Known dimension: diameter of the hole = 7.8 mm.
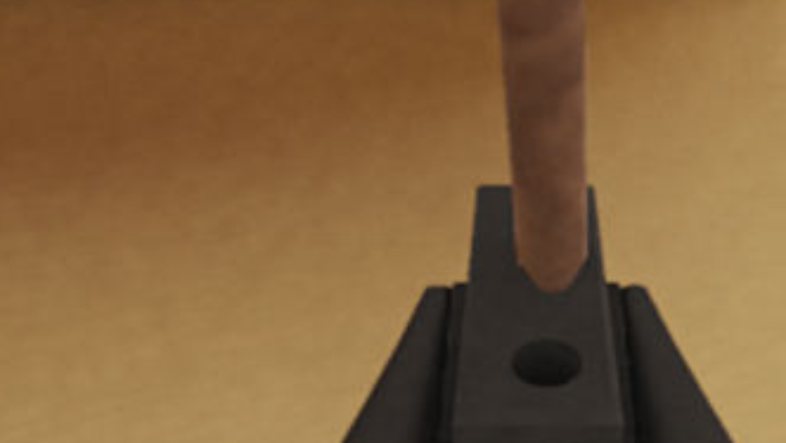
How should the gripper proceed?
Swing the held peg's rear end 3 deg right and 11 deg to the far side, pivoting on its tip. Shift the held peg 1 mm left and 6 mm to the near side. Then push it straight in.

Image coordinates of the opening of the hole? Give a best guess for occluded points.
[546, 362]

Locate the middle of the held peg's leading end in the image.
[553, 280]

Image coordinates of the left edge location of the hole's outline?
[510, 361]

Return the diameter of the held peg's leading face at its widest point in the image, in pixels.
34 px

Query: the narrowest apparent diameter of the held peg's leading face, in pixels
25 px

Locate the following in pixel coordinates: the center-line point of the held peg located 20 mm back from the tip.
[547, 138]

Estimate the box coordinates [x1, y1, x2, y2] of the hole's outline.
[511, 339, 582, 387]

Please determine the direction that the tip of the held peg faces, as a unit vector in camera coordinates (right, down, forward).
[0.04, 0.75, 0.66]

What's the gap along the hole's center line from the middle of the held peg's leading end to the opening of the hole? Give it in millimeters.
6 mm
